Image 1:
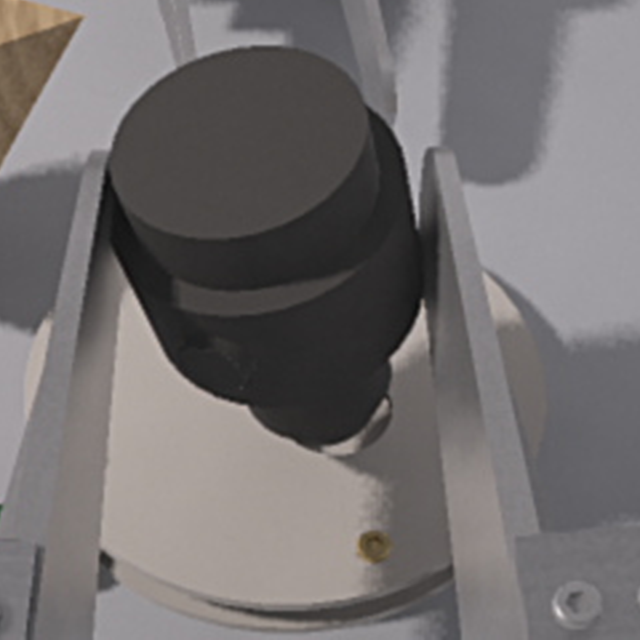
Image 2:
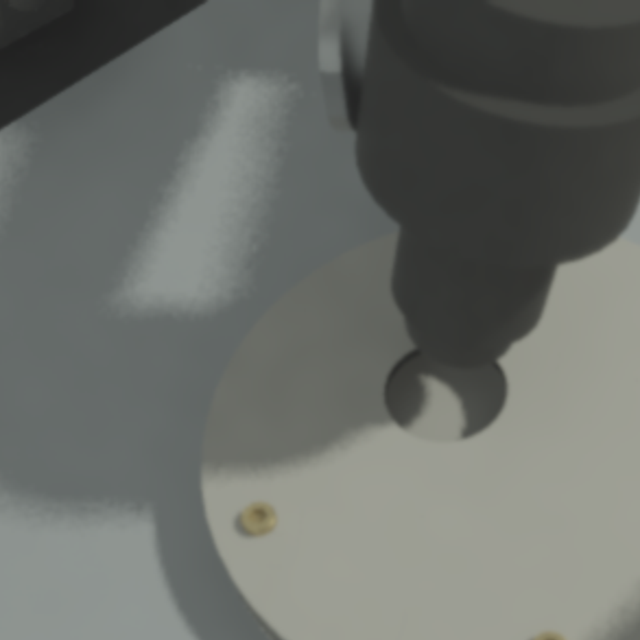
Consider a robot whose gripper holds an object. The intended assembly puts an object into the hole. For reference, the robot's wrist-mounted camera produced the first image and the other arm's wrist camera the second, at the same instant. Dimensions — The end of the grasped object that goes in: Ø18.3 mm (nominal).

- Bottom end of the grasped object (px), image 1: [325, 402]
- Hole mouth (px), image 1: [333, 407]
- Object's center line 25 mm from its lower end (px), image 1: [297, 320]
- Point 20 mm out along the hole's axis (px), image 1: [338, 334]
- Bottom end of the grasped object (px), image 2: [459, 328]
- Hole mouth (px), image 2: [445, 390]
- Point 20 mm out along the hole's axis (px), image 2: [437, 313]
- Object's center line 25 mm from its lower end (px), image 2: [487, 210]
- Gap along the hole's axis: 9.3 mm
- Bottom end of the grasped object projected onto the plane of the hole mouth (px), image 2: [462, 362]
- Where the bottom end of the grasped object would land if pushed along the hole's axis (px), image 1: [323, 434]

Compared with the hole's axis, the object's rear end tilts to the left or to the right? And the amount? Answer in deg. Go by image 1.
11.3° left

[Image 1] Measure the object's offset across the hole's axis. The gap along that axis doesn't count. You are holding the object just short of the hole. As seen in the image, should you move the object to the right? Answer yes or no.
Yes

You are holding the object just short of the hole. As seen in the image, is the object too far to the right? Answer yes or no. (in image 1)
No

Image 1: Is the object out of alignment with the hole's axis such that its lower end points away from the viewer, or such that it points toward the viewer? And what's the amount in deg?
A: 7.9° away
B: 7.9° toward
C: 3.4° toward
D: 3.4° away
A

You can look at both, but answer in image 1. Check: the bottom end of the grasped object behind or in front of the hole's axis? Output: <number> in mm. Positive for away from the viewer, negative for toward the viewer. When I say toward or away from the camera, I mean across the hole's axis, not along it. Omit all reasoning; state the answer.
-6.0

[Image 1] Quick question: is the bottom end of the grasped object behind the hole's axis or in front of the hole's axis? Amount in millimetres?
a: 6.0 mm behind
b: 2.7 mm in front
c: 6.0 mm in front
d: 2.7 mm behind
c

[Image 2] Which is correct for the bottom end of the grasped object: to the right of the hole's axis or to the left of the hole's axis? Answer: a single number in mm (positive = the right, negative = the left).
3.2
